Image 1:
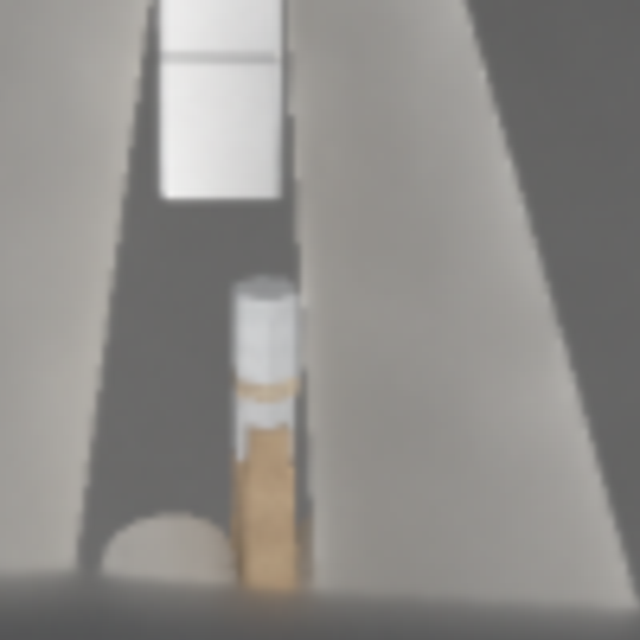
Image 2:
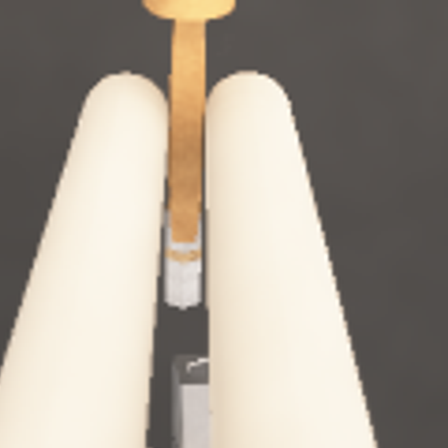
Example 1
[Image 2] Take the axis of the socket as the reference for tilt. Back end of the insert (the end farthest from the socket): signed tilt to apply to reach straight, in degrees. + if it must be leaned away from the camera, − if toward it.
13°
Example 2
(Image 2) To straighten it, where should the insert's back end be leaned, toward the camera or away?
It should be leaned away from the camera.
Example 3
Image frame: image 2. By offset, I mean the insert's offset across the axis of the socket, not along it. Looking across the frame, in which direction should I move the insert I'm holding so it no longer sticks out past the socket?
To the right.
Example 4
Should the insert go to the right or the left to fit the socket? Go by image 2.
It should go to the right.
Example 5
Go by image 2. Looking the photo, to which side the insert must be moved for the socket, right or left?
Right
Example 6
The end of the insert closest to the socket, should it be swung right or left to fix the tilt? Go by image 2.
It should be swung right.
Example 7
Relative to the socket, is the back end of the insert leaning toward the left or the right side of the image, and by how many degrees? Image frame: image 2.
Toward the right side, 2 degrees
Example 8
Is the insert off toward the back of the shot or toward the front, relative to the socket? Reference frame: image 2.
Toward the front
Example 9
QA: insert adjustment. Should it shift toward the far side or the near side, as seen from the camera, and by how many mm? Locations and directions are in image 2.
Far side, 2 mm
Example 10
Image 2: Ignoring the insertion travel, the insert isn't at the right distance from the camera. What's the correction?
Move it farther from the camera.
